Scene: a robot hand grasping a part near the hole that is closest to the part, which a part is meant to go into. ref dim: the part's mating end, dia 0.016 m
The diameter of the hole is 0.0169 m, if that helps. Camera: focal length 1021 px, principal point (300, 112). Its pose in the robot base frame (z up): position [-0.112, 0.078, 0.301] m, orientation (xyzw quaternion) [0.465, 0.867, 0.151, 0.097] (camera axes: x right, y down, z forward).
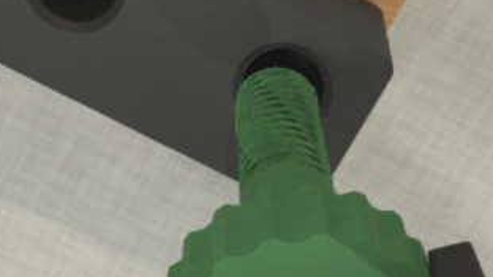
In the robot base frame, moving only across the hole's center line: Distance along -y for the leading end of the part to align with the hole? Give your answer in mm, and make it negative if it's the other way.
-1.9
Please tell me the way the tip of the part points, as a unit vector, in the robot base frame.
[-0.09, -0.18, -0.98]
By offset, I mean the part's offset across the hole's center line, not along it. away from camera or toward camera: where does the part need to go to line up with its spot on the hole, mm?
away from camera, 2.3 mm
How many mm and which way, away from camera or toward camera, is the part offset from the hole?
2.3 mm toward the camera.
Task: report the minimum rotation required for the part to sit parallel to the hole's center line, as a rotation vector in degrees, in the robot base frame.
[11, -5, 0]
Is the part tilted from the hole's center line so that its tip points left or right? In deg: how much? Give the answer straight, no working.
Left, 7.4°
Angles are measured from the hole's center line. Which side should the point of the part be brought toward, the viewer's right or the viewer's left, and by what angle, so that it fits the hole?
The viewer's right, 7.4°
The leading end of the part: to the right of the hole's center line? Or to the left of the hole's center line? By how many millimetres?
Left, 1.0 mm
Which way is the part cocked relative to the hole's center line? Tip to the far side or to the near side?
Near side
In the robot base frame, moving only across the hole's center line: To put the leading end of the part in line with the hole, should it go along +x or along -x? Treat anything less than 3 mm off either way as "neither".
neither
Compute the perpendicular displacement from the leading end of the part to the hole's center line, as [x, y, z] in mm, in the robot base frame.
[1.6, 1.9, 0.0]
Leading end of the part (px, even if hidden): (275, 102)
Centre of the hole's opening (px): (282, 90)
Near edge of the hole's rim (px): (287, 51)
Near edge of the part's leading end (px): (281, 68)
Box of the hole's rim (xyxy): [241, 51, 323, 128]
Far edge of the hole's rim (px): (277, 128)
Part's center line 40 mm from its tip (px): (291, 229)
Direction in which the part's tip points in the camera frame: [-0.08, -0.51, 0.86]
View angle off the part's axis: 30.2°
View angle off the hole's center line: 19.6°
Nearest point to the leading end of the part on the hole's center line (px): (279, 113)
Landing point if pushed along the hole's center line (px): (279, 79)
